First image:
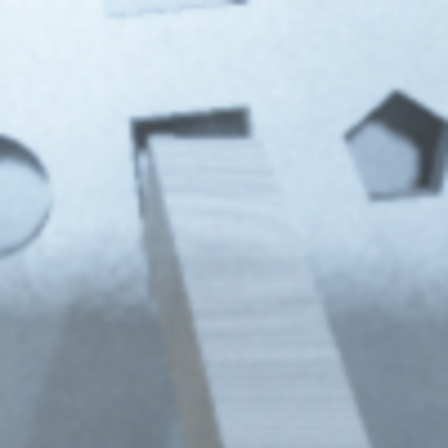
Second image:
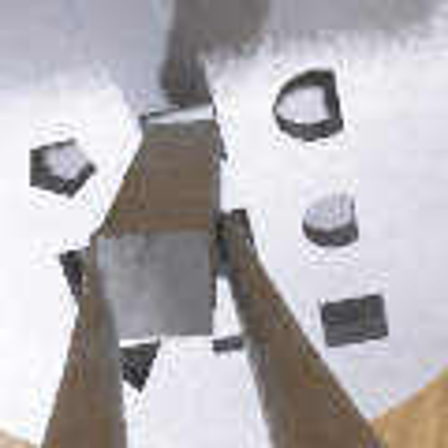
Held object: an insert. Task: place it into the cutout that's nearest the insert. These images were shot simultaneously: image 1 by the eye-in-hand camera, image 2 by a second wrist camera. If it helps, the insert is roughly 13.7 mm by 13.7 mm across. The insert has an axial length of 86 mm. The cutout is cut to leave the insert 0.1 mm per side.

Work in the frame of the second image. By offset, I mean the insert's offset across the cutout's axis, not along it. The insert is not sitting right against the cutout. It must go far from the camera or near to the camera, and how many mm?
Far from the camera, by 1.0 mm.
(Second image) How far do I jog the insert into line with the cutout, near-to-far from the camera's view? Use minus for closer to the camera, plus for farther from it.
+1.0 mm
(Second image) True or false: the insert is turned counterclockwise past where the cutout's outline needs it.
False
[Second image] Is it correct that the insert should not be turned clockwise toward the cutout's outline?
Yes
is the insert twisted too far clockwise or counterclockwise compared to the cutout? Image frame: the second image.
clockwise
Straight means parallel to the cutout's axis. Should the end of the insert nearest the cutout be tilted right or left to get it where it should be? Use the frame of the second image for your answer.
left
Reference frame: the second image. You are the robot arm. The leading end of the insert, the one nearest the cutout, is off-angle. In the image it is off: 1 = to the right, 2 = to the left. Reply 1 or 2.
1
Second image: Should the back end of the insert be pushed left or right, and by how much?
Right, 4°
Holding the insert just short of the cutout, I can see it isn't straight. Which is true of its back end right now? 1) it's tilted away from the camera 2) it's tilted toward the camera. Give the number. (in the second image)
2
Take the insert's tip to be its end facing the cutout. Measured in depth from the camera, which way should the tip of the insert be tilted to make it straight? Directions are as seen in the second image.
Toward the camera
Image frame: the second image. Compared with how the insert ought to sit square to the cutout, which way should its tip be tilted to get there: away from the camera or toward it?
Toward it
